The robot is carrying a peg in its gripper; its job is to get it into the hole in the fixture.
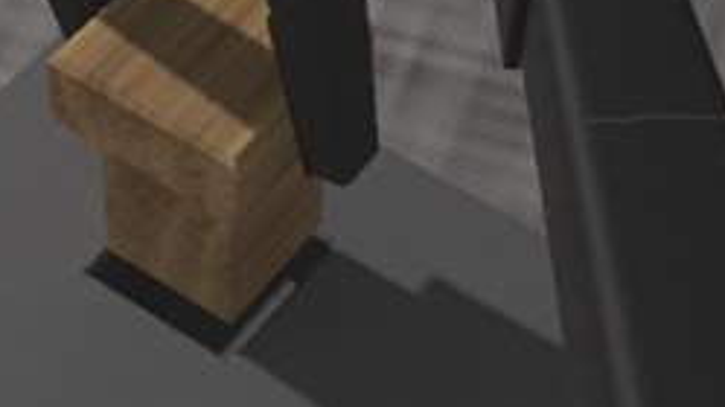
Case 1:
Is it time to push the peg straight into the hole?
Yes. It's lined up and straight, so slide it straight in.
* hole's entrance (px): (211, 257)
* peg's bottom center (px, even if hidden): (215, 240)
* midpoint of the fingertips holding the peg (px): (226, 116)
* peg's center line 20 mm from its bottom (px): (213, 148)
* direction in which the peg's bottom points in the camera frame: [0.01, 0.72, 0.69]
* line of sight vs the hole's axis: 37 degrees
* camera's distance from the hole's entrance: 33.5 cm
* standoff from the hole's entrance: 2.6 mm
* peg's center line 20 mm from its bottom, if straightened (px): (213, 148)
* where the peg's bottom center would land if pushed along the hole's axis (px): (215, 252)
